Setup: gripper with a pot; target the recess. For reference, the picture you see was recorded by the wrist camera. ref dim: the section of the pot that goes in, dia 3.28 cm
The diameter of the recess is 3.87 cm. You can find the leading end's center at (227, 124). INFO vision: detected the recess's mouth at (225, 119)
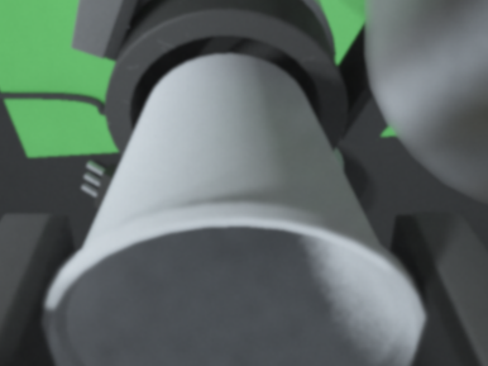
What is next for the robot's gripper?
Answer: It's lined up and straight, so guide it straight in.
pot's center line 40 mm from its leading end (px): (232, 325)
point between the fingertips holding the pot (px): (231, 255)
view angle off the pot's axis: 39 deg
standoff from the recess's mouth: 2 mm
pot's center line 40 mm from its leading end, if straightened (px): (228, 325)
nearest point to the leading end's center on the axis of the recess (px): (225, 124)
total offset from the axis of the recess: 0 mm
